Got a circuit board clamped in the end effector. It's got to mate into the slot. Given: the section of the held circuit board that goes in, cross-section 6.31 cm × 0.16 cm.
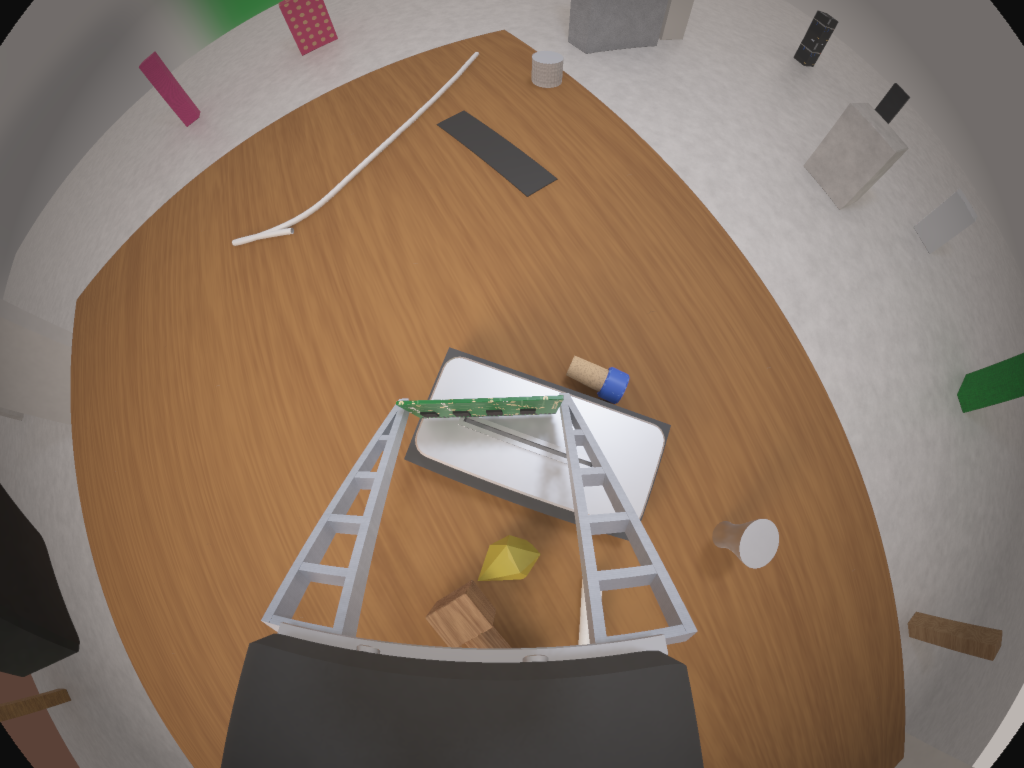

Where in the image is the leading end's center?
(487, 414)
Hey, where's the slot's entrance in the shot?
(528, 442)
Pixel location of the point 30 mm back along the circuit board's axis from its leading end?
(479, 403)
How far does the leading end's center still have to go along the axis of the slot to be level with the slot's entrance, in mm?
Can't tell exactly when looking along the axis: roughly 0 to 12 mm. A side view would settle it.
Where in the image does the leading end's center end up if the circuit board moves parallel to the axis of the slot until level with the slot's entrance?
(487, 415)
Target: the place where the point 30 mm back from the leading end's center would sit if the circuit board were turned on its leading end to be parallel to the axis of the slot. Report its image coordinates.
(479, 403)
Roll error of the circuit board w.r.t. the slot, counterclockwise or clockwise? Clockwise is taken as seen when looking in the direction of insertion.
counterclockwise
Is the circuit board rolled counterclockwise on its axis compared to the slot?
yes
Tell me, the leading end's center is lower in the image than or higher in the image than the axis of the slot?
higher
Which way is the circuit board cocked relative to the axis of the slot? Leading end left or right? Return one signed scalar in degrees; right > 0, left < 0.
0.0
